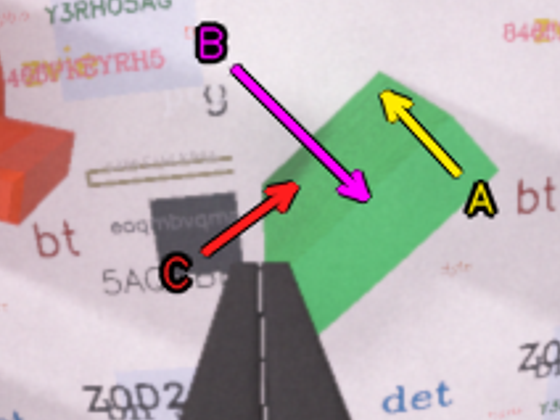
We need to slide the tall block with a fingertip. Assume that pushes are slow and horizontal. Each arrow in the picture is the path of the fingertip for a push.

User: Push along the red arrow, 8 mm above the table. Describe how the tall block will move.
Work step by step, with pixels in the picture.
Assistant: The push goes from [206, 251] to [292, 187].
In the picture, it goes mostly right.
The center of mass is at [355, 178]. Projected to the push's height, it's at [340, 151].
The push's line passes through the center of mass.
Pushing right, through the center of mass, slides it with almost no turn.
Answer: It slides along with almost no turn.
